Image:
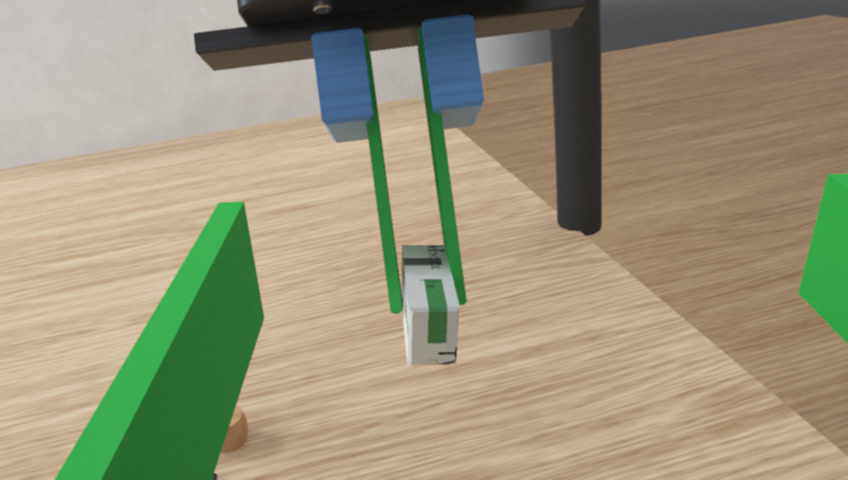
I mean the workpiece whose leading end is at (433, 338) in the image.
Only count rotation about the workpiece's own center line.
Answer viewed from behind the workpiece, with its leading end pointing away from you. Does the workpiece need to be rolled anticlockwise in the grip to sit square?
No
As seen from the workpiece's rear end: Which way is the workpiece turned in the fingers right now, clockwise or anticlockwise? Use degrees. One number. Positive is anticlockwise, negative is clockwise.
+7.7
